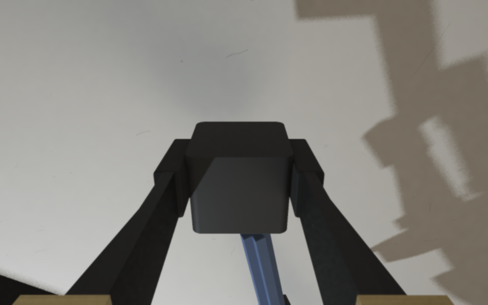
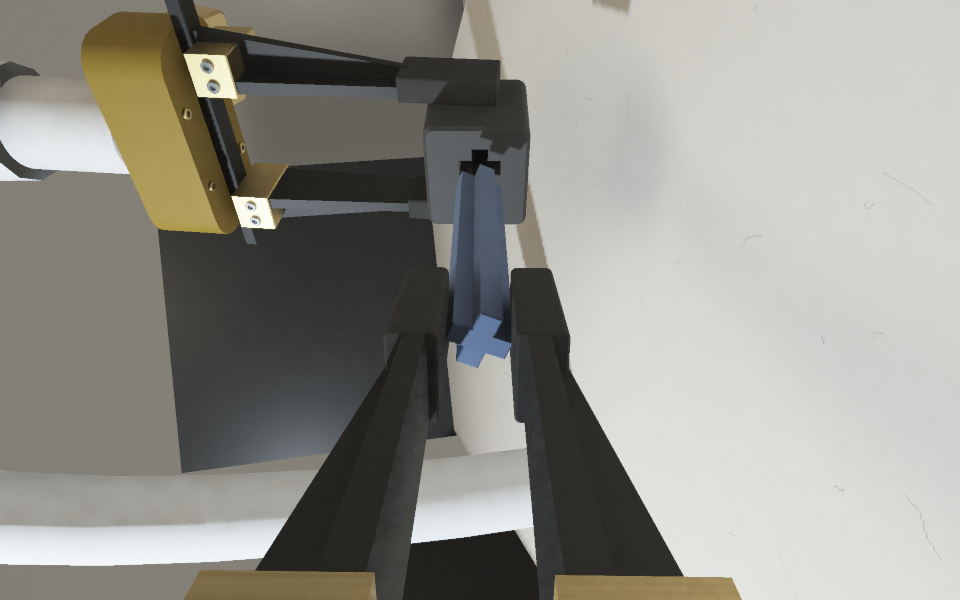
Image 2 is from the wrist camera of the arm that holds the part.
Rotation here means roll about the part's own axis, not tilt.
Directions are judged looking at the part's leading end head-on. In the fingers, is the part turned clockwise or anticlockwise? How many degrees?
anticlockwise, 22°
